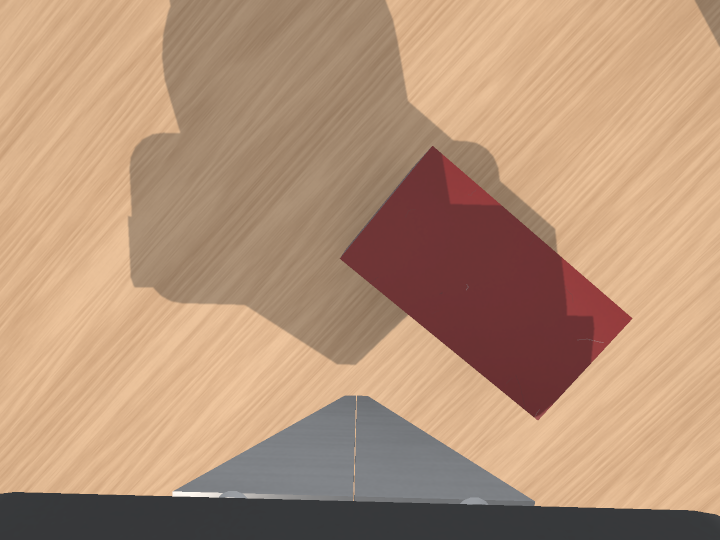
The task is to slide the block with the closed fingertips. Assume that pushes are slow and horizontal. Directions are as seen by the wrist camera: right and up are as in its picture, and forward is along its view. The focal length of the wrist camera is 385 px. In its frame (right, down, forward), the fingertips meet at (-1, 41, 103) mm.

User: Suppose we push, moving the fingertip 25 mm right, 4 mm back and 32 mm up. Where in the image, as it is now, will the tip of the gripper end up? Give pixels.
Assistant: (453, 304)

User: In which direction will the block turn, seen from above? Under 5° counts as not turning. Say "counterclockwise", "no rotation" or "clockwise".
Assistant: no rotation

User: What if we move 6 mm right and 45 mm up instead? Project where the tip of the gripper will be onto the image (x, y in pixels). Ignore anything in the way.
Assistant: (378, 255)

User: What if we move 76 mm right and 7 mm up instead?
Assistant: (639, 395)

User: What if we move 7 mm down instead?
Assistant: (355, 447)
